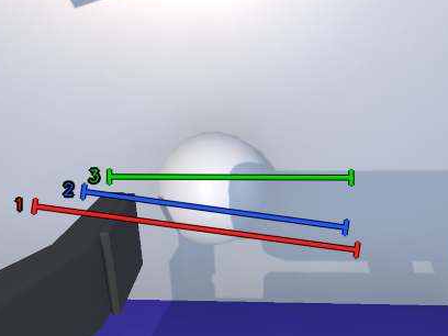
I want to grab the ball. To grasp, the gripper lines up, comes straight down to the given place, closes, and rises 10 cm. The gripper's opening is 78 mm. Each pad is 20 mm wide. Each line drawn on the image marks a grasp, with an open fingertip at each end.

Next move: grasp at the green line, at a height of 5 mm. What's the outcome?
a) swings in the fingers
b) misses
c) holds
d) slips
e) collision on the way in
c
